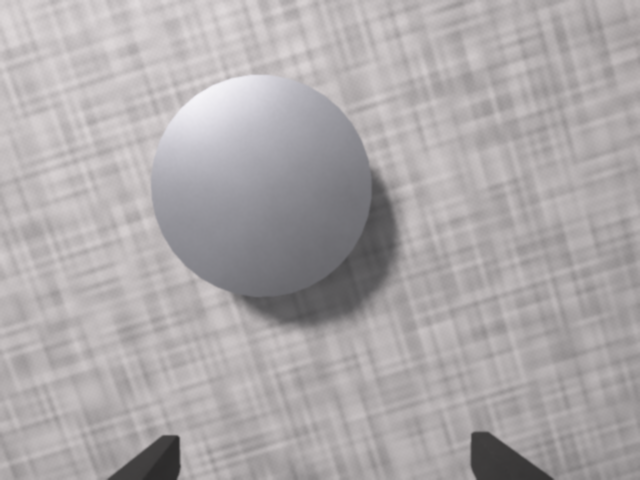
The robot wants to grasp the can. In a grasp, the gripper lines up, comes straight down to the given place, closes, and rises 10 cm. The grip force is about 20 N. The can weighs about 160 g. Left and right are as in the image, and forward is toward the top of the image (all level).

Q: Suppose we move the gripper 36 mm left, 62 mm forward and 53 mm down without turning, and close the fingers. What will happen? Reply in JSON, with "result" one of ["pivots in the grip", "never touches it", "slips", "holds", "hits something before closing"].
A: {"result": "hits something before closing"}
